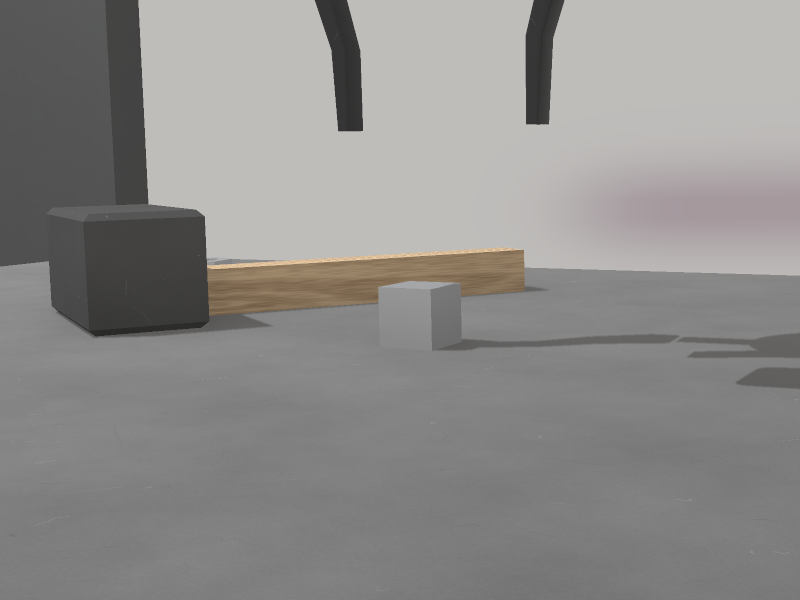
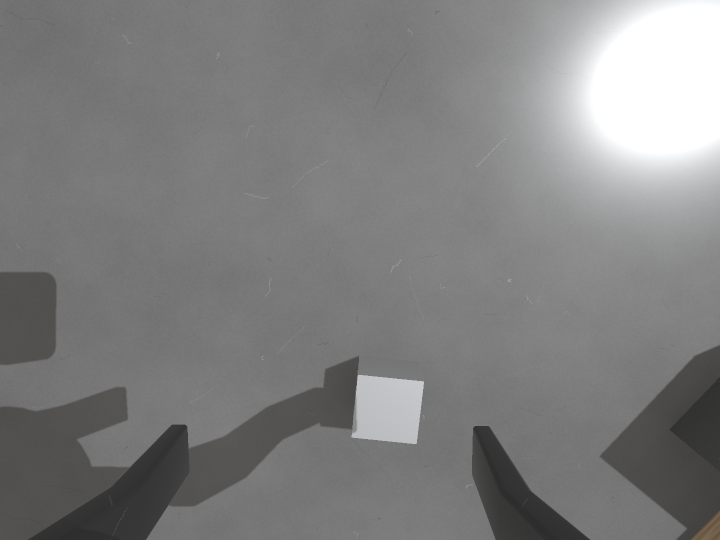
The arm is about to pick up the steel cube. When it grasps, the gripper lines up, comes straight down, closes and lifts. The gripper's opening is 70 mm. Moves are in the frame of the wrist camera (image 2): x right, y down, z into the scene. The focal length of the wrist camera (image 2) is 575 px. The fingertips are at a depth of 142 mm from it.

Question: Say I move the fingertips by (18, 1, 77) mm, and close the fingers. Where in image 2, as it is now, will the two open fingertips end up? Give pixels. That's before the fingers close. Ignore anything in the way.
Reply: (294, 390) and (479, 391)

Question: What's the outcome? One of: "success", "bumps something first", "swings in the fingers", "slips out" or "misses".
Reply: success
